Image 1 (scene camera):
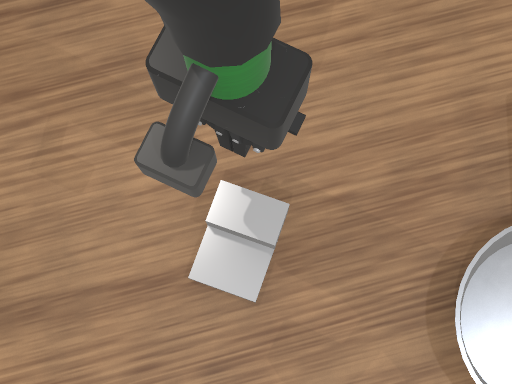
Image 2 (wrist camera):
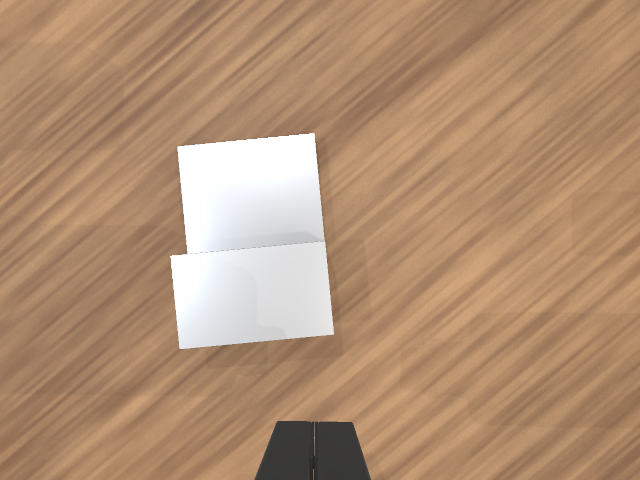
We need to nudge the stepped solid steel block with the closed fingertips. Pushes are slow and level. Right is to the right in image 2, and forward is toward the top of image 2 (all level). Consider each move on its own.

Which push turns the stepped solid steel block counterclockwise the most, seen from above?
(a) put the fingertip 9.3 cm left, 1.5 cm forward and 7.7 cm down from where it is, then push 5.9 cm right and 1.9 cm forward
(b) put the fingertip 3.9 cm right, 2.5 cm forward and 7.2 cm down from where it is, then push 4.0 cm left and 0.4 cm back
(a)

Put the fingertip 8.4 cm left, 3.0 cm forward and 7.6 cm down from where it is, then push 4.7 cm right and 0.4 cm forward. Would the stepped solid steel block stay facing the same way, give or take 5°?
No.

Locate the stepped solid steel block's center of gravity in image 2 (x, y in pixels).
(256, 263)

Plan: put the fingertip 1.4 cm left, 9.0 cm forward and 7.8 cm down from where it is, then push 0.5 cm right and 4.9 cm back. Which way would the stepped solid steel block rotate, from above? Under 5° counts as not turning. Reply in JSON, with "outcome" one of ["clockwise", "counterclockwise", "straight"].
{"outcome": "clockwise"}

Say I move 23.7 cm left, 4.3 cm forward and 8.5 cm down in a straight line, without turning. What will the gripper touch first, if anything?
The pan

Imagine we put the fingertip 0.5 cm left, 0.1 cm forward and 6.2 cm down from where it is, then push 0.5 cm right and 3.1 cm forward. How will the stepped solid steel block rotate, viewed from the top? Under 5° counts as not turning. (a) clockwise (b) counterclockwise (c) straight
b
